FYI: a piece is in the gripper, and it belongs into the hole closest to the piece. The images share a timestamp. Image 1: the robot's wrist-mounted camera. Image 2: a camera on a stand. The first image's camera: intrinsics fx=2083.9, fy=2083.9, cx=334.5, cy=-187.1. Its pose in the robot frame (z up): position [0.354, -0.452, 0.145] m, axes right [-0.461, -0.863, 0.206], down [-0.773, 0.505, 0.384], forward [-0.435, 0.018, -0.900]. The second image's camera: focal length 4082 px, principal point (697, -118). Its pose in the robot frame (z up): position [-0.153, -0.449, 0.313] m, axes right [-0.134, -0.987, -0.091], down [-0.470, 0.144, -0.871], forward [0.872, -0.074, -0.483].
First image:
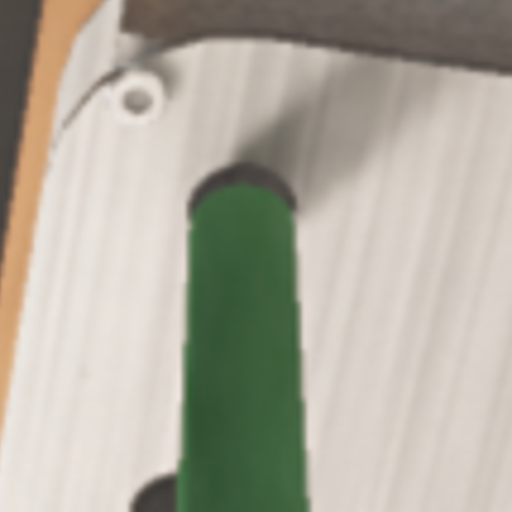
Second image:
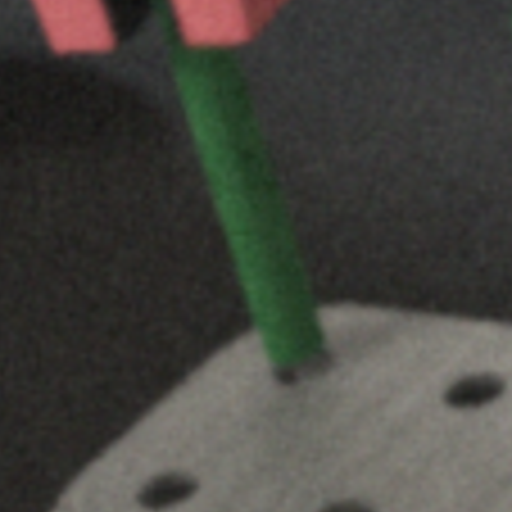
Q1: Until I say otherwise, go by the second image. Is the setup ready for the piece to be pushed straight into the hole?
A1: Yes. It's lined up and straight, so push it straight in.

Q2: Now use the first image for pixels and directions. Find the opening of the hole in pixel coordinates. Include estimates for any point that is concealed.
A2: (242, 211)

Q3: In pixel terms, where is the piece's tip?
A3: (242, 232)

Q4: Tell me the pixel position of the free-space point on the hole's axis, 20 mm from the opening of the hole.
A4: (242, 382)

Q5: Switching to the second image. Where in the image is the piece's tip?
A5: (297, 348)

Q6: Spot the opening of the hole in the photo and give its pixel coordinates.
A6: (302, 366)

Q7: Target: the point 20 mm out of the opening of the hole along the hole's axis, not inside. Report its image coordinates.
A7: (259, 229)

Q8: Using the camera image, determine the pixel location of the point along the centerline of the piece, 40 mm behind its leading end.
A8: (207, 67)

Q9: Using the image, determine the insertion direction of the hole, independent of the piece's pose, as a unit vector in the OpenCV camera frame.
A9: [0.23, 0.89, 0.39]

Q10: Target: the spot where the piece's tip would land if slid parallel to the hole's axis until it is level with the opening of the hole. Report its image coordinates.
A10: (302, 366)

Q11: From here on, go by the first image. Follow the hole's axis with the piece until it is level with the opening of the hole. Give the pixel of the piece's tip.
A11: (242, 211)
